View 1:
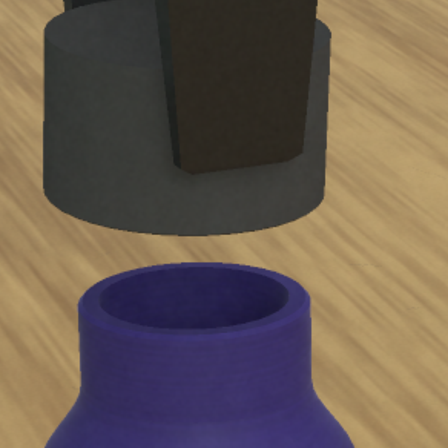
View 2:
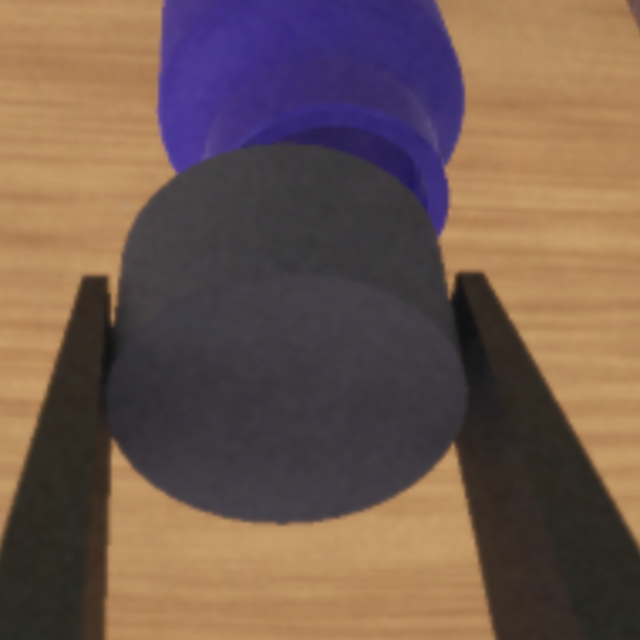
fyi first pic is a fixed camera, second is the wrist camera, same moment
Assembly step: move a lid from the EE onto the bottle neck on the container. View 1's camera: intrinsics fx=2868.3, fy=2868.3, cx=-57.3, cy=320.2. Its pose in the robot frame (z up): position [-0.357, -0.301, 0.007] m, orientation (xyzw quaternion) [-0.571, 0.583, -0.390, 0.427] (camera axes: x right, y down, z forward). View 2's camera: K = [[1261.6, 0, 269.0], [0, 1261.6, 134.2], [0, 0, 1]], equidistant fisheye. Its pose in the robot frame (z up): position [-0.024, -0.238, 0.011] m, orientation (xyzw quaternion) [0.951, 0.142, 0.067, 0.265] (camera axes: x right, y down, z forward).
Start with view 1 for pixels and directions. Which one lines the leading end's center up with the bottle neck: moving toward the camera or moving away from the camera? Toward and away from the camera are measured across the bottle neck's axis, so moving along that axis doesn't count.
away
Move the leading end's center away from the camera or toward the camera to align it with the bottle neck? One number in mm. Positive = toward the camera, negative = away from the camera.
-8.1
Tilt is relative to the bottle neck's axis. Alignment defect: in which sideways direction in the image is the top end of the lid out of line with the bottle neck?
Right
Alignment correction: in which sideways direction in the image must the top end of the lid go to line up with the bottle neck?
Left
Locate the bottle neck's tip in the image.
[193, 297]
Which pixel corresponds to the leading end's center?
[183, 191]
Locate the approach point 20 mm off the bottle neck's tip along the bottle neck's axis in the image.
[190, 158]
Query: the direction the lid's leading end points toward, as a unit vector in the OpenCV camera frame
[0.01, 0.94, 0.35]
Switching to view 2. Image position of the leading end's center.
[281, 275]
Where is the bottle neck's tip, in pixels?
[328, 212]
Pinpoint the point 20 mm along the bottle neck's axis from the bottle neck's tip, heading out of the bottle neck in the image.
[343, 310]
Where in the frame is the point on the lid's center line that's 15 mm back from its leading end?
[285, 364]
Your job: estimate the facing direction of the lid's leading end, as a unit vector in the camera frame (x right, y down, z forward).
[-0.01, -0.55, 0.83]
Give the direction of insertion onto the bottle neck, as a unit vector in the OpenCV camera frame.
[-0.05, -0.52, 0.85]
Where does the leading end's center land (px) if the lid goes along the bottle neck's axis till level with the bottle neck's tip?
[273, 189]
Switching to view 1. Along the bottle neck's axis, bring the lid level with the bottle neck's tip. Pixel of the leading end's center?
[186, 316]
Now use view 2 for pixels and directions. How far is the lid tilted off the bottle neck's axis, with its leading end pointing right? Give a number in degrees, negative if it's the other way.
2
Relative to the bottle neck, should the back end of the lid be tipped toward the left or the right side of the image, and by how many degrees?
Toward the right side, 2 degrees
